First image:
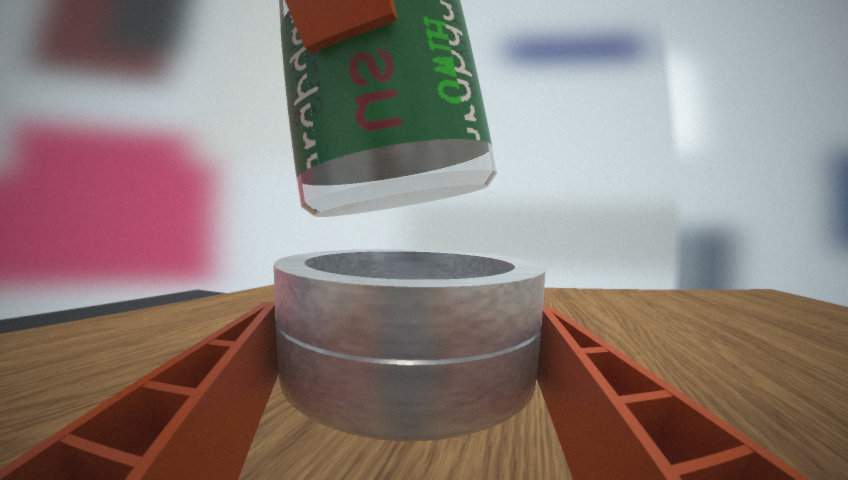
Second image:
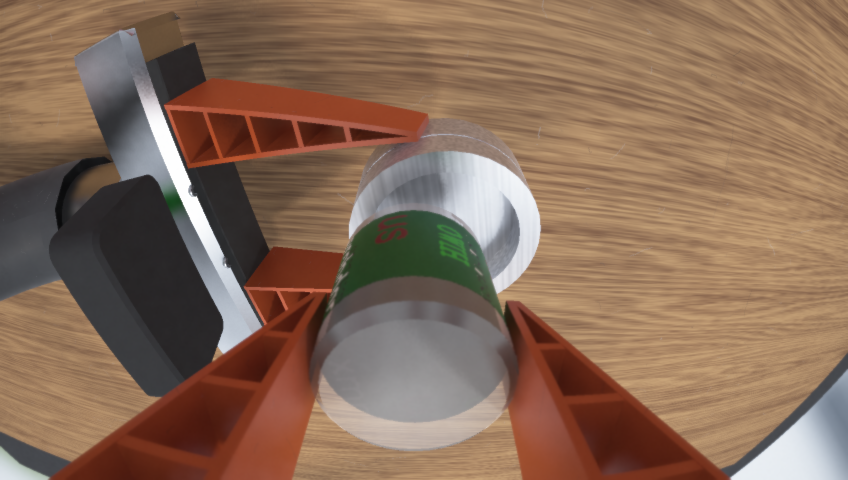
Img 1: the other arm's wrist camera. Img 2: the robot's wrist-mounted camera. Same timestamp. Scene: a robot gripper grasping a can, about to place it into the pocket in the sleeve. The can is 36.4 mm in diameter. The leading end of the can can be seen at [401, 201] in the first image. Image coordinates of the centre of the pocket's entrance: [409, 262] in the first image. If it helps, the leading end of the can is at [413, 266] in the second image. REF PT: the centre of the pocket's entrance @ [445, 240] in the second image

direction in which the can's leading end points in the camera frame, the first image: [0.17, 0.99, 0.03]
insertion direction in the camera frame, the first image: [-0.02, 1.00, 0.07]
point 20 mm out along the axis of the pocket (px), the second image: [448, 287]
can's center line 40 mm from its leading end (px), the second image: [414, 372]
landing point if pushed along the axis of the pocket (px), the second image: [414, 238]
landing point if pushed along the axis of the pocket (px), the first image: [399, 267]
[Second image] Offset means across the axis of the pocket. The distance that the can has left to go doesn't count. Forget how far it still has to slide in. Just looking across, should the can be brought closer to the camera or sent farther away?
farther away
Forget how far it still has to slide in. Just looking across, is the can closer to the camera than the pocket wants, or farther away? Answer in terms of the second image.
closer
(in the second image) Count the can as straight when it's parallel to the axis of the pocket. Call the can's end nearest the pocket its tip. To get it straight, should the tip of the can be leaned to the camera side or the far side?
Lean it 11° to the camera side.
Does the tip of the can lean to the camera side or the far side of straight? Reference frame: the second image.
It leans to the far side, by 11°.
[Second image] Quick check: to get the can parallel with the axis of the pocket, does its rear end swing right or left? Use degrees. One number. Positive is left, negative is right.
2
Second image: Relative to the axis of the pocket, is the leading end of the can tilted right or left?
left
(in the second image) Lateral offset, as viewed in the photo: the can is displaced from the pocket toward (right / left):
Left
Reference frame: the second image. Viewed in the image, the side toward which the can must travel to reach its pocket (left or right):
Right
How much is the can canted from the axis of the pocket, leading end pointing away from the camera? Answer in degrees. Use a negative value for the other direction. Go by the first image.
-3
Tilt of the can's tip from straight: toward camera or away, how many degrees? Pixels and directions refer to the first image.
Toward, 3°
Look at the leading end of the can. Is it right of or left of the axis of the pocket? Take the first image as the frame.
left
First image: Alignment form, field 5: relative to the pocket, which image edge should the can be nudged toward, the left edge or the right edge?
Right edge
